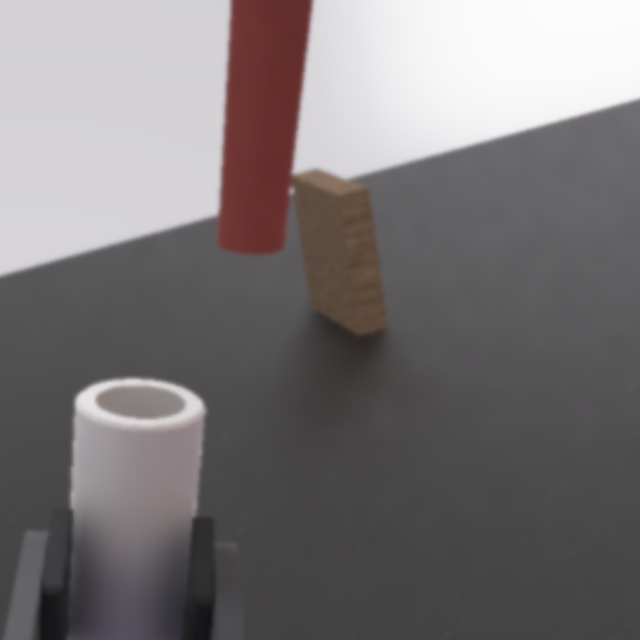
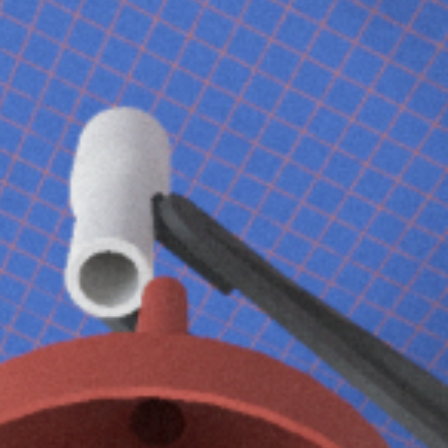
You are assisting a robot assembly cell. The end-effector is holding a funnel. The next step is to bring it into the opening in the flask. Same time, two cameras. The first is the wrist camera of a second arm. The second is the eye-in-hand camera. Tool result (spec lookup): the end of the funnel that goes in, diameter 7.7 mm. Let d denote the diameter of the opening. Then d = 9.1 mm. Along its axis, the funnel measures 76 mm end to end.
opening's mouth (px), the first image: [140, 401]
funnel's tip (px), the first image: [250, 244]
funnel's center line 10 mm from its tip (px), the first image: [260, 134]
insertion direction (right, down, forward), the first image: [-0.02, 0.87, 0.49]
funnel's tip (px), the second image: [164, 296]
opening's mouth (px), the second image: [109, 279]
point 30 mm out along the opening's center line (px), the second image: [98, 370]
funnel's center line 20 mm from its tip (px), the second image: [161, 362]
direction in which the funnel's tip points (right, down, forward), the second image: [0.01, -0.42, 0.91]
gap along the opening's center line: 17.2 mm
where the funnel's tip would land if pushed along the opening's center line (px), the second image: [165, 249]
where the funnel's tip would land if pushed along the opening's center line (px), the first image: [233, 418]
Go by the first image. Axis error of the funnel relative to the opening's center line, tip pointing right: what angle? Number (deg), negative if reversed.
0
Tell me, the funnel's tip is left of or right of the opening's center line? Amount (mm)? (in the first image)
9.2 mm right
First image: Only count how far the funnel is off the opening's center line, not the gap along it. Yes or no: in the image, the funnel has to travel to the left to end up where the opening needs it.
Yes
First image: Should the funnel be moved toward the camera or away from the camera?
away from the camera
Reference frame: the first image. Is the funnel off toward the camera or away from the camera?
toward the camera
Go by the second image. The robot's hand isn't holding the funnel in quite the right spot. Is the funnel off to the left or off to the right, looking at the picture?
It's off to the right.
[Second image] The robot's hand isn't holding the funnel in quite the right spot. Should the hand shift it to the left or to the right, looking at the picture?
It should shift it to the left.
